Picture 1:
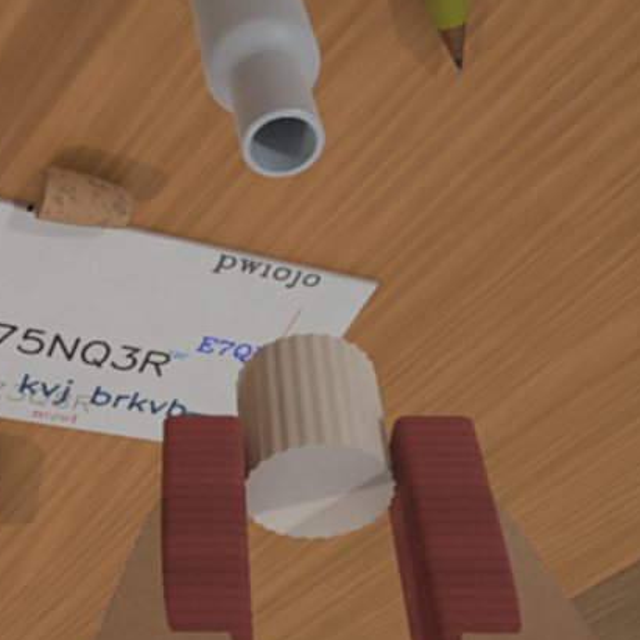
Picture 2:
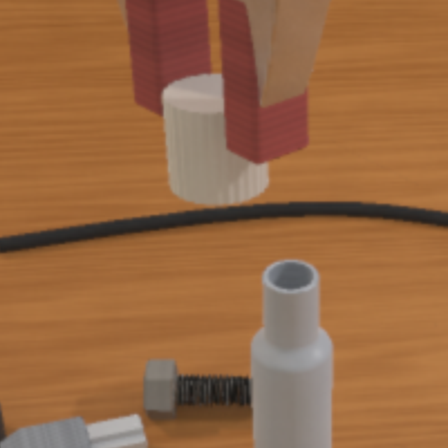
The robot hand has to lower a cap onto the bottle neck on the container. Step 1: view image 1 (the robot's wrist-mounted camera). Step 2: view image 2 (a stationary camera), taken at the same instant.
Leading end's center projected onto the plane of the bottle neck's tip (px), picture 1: [270, 234]
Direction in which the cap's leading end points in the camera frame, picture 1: [0.00, -0.68, 0.73]
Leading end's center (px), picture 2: [219, 183]
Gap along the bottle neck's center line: 30 mm
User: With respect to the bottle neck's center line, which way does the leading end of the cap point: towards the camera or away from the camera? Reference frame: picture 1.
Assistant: Away
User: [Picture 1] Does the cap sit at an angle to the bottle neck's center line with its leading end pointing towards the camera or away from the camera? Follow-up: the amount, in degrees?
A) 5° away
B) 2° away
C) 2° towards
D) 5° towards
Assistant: A
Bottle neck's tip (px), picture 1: [283, 145]
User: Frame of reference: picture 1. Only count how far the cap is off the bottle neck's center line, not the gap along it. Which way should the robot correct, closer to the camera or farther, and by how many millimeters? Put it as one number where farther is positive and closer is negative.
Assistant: -16 mm
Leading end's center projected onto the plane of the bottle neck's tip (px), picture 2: [225, 306]
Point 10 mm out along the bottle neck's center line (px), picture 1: [295, 189]
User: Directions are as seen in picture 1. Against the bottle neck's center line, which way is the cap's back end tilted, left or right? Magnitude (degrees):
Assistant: Left, 5°
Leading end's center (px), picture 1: [305, 383]
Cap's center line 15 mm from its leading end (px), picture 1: [315, 470]
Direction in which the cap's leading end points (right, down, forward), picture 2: [-0.04, 0.84, 0.53]
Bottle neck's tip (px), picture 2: [290, 275]
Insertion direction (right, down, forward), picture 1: [-0.10, -0.72, 0.68]
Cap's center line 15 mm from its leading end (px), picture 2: [214, 110]
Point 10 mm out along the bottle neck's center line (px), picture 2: [290, 237]
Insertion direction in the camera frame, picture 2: [-0.07, 0.78, 0.63]
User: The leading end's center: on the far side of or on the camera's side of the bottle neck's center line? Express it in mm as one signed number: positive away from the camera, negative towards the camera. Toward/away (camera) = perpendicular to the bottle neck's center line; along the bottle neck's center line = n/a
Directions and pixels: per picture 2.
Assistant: -10
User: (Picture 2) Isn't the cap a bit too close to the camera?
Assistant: Yes
